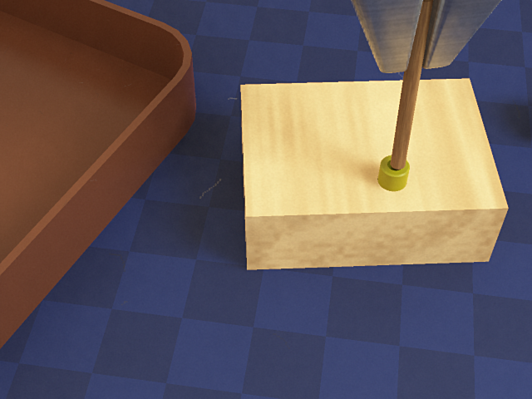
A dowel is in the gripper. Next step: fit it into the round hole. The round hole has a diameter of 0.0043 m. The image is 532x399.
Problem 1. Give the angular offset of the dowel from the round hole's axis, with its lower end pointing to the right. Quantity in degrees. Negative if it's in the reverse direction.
1
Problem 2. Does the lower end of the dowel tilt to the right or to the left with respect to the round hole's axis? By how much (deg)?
Right, 1°
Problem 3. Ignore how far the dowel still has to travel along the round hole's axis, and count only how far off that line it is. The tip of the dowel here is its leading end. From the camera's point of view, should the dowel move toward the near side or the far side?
Toward the far side.
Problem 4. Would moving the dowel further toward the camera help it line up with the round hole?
No
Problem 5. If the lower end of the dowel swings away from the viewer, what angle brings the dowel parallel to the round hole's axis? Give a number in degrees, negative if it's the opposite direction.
2
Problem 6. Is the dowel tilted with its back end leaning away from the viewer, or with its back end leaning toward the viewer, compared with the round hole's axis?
Away
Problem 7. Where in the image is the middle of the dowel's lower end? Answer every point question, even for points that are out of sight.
[397, 163]
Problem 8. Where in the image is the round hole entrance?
[395, 164]
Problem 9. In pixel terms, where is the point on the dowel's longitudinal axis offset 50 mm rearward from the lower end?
[422, 11]
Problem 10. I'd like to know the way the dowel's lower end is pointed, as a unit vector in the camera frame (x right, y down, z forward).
[0.01, 0.66, 0.75]
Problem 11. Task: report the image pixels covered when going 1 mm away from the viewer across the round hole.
2.7
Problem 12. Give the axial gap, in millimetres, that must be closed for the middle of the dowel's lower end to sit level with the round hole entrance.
1.7 mm
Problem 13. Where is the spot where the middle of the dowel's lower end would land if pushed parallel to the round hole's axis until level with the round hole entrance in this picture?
[397, 168]
